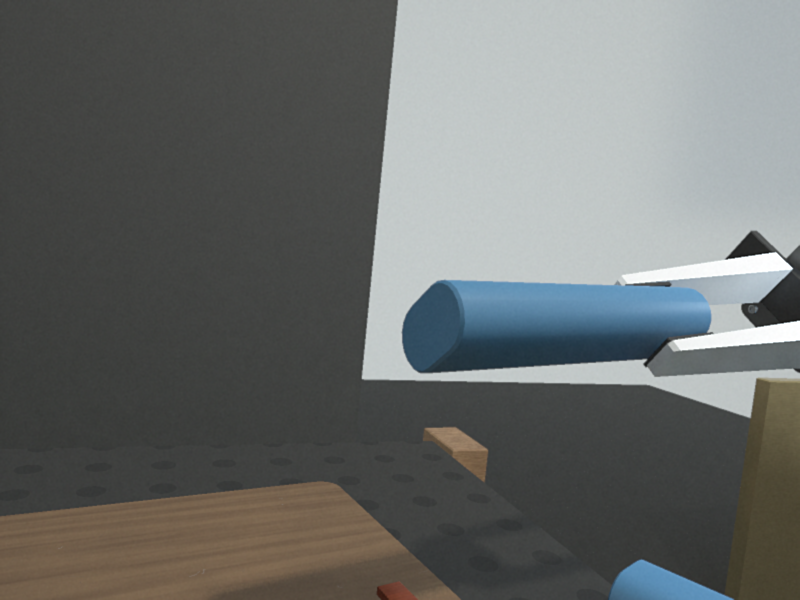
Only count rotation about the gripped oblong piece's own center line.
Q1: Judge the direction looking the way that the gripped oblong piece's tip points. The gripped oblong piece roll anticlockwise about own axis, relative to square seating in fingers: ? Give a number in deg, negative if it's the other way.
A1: 13.1

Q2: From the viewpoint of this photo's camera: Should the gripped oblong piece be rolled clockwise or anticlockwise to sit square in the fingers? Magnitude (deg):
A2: 13.1 degrees anticlockwise

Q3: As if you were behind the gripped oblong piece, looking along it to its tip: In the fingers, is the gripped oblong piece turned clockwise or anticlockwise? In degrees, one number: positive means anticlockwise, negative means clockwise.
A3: 13.1
